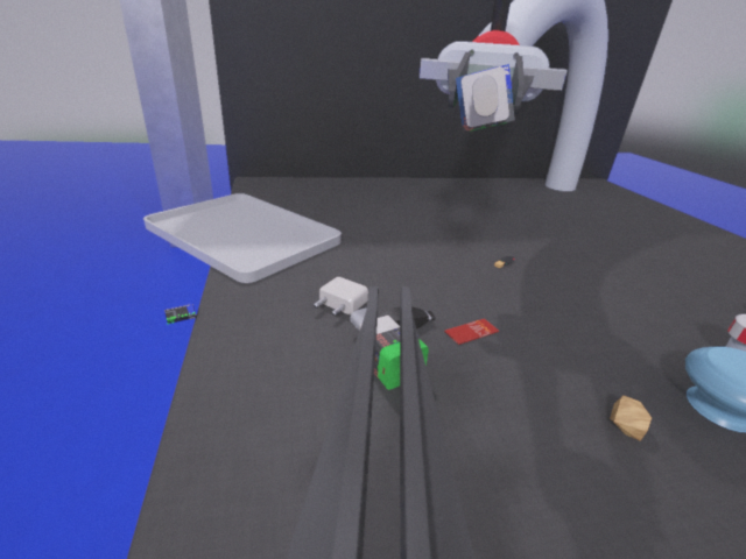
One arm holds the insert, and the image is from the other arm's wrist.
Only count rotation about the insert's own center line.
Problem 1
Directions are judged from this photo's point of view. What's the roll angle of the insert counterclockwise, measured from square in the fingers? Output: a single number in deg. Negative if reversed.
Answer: 18.4

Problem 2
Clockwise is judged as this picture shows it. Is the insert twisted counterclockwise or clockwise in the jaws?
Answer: counterclockwise

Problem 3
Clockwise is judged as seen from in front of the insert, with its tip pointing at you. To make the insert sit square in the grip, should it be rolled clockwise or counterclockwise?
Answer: clockwise
